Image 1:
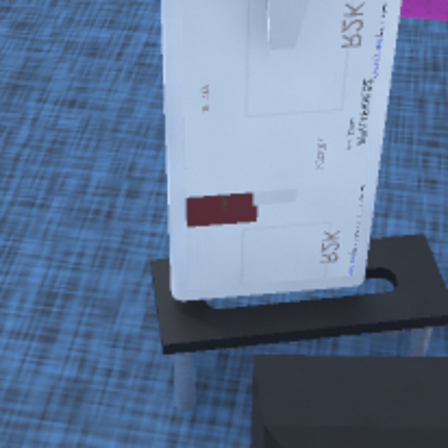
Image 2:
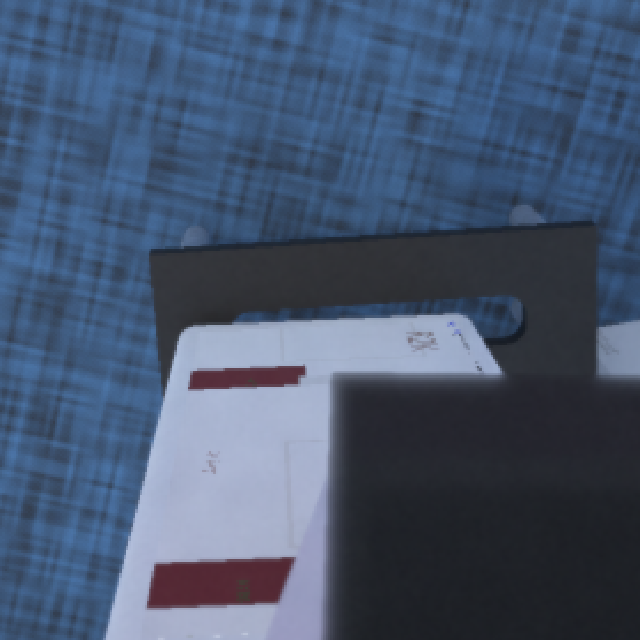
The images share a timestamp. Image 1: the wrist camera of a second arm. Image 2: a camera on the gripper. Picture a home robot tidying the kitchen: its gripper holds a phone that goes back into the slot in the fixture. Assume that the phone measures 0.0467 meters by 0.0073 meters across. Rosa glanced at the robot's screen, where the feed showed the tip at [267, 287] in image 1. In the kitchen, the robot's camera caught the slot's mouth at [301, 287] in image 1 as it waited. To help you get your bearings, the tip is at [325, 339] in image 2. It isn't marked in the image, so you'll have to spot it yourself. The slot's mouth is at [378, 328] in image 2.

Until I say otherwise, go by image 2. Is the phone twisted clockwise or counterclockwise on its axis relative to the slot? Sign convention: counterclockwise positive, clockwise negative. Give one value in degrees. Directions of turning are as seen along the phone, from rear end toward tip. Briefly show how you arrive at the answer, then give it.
Across its tip, its midline runs from [188, 345] to [463, 333]
Matched to the slot, that would run from [189, 348] to [463, 331]
So it's rolled about 1° clockwise
Answer: -1

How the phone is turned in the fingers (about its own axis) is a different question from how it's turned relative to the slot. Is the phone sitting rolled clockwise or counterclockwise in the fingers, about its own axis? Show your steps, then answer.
Across its tip, its midline runs from [188, 345] to [463, 333]
Square in the fingers, that would run from [188, 337] to [463, 341]
So it's rolled about 3° counterclockwise
Answer: counterclockwise

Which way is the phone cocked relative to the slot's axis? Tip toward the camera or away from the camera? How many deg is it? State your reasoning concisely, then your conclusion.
If it were straight, the phone would be seen about 19° from end-on
It's seen about 17° from end-on
Its rear end leans 19 - 17 = 2° toward the camera, so its tip points away from the camera
Answer: away, 2 degrees
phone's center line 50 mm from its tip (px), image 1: [276, 115]
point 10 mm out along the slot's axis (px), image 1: [304, 258]
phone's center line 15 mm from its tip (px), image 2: [330, 368]
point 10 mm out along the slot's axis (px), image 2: [384, 349]
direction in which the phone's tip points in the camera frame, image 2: [0.00, -0.22, 0.98]
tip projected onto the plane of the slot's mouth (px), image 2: [325, 335]
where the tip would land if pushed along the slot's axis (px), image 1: [267, 293]

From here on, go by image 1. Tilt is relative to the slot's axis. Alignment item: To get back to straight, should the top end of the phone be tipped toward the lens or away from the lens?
The top end should be tipped 2° toward the lens.

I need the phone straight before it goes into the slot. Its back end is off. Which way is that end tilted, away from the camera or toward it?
Away from the camera.
